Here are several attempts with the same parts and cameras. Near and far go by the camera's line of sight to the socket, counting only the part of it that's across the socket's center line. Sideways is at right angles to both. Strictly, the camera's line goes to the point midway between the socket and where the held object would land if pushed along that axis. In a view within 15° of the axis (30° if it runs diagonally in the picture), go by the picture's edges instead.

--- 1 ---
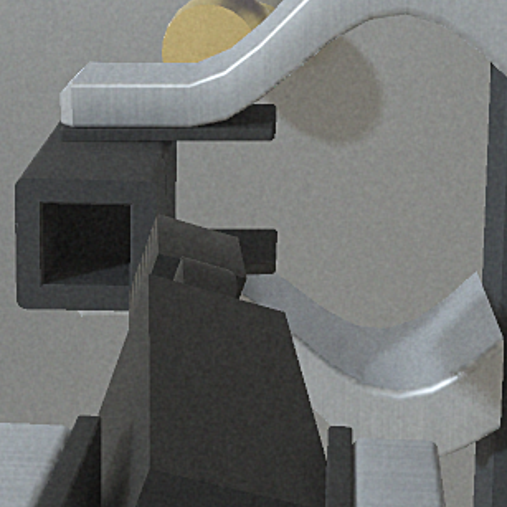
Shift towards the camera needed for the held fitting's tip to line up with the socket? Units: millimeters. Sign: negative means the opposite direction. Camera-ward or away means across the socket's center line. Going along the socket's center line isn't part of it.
-4.6
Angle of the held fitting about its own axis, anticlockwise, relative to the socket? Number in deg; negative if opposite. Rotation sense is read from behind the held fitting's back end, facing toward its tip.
-18

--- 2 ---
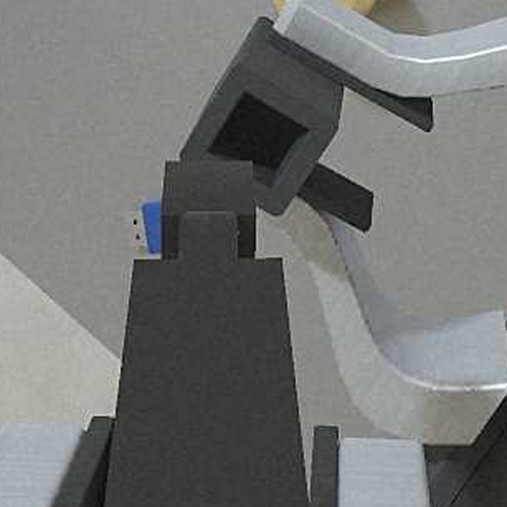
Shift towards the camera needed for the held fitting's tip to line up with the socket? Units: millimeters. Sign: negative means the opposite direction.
-2.1
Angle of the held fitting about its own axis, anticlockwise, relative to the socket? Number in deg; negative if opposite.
29

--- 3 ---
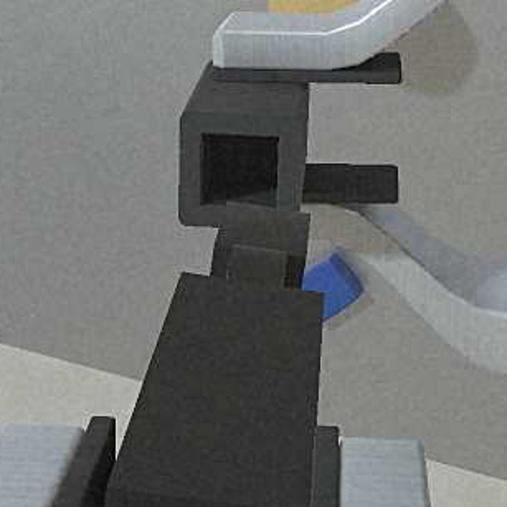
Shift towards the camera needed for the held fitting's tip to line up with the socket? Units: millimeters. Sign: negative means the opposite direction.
-1.8
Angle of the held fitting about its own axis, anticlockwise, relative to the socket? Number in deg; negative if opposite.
-6

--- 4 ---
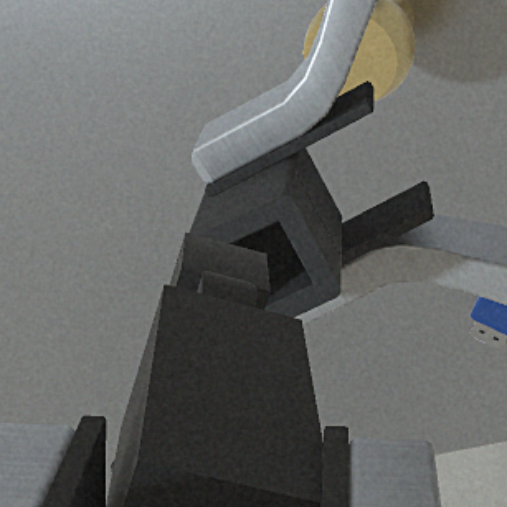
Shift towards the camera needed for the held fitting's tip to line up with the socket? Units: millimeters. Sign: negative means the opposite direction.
-7.7

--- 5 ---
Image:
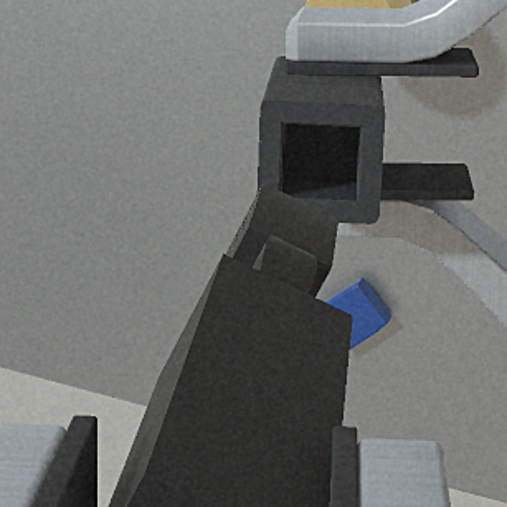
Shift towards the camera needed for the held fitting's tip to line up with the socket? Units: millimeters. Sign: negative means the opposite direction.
2.0
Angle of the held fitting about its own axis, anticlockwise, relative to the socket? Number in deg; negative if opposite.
-24

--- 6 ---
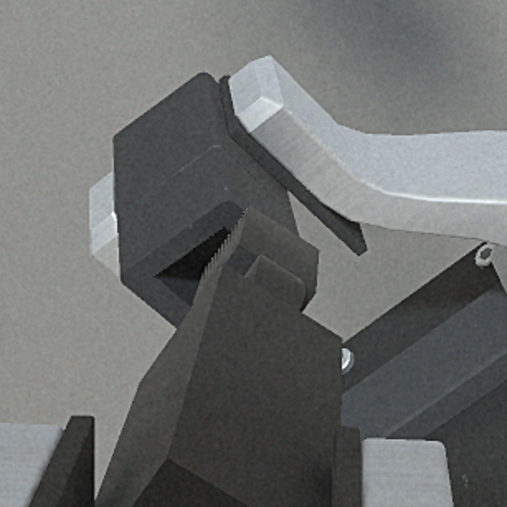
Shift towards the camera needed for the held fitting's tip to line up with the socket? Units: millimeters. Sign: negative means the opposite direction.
-3.7
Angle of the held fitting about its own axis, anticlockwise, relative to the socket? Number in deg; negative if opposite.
19

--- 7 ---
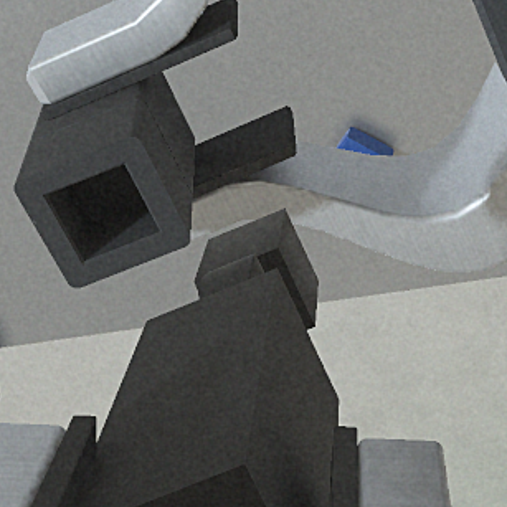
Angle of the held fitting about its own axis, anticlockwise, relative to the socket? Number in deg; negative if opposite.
2

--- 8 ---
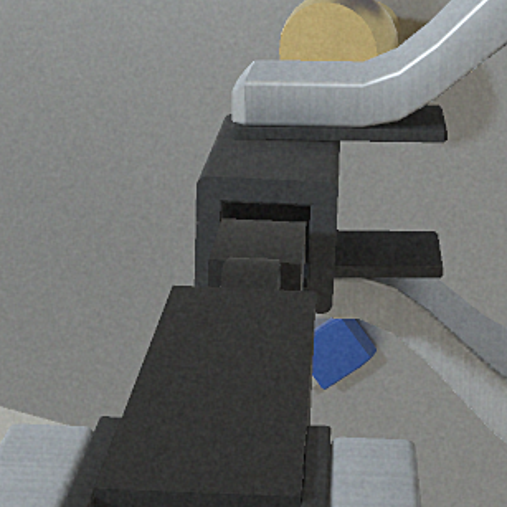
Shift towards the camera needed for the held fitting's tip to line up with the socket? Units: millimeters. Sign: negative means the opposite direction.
0.0
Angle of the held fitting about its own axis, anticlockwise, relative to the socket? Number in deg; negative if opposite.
0
